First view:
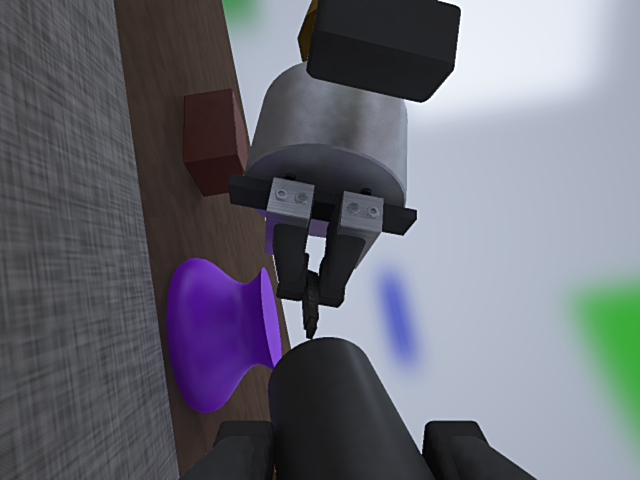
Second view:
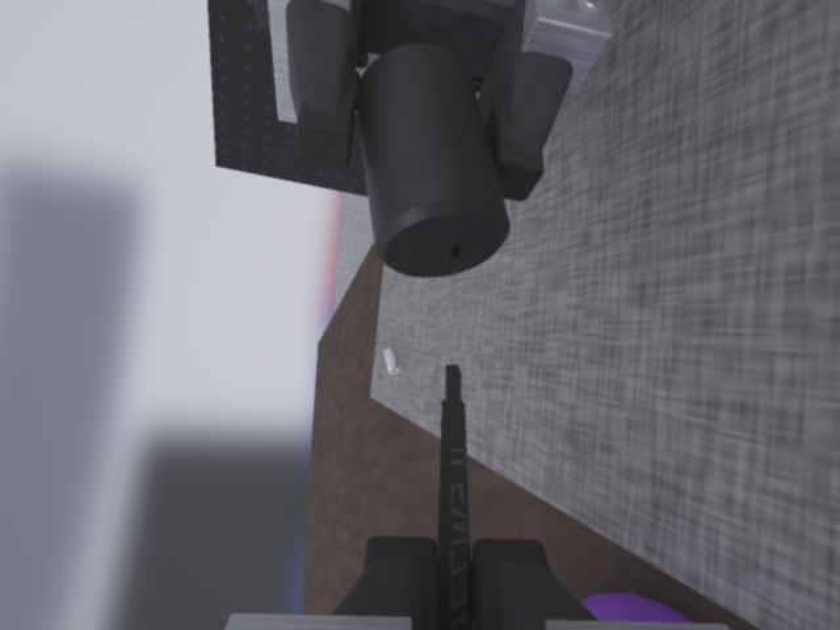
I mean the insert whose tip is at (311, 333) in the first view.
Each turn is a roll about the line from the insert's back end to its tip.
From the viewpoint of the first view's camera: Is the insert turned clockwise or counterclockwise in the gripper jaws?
Clockwise
